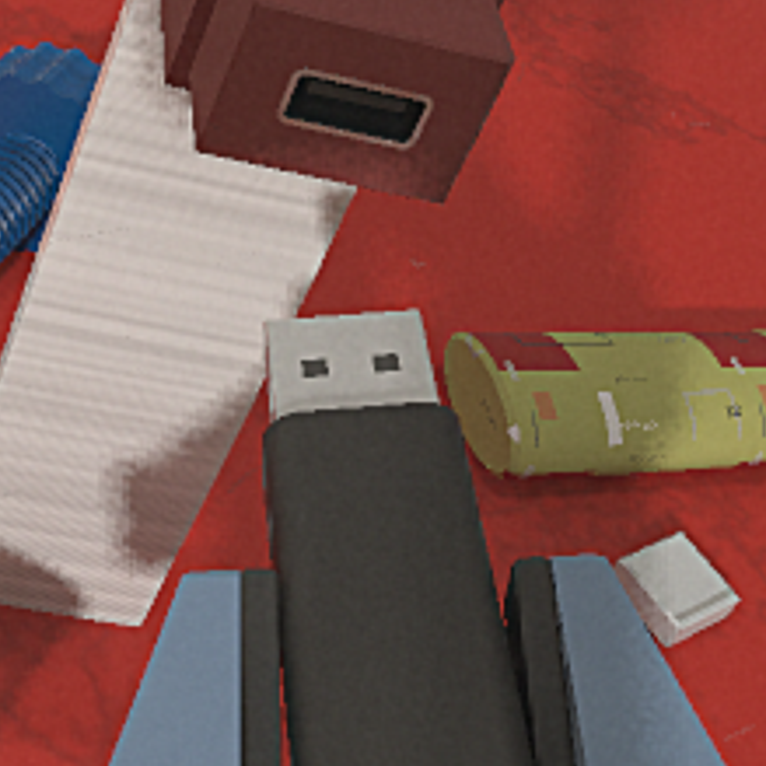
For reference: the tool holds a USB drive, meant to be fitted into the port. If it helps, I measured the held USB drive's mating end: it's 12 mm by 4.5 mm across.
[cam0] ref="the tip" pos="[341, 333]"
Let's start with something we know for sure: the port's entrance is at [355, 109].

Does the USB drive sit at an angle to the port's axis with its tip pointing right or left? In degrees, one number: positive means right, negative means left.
0.0

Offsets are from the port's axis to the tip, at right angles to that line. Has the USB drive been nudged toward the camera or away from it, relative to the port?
Toward it

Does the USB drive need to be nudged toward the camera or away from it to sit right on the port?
Away from it

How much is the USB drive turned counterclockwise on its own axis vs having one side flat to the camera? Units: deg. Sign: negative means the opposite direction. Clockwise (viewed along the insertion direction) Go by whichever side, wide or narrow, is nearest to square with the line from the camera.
-7.3

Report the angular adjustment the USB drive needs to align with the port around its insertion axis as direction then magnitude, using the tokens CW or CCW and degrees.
CW 19.7

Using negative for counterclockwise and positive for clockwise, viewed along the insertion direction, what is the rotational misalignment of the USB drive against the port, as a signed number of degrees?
-19.7°
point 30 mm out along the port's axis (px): [400, 336]
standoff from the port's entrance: 30.7 mm
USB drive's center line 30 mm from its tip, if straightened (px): [391, 649]
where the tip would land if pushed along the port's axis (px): [303, 99]
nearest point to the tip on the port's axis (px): [402, 342]
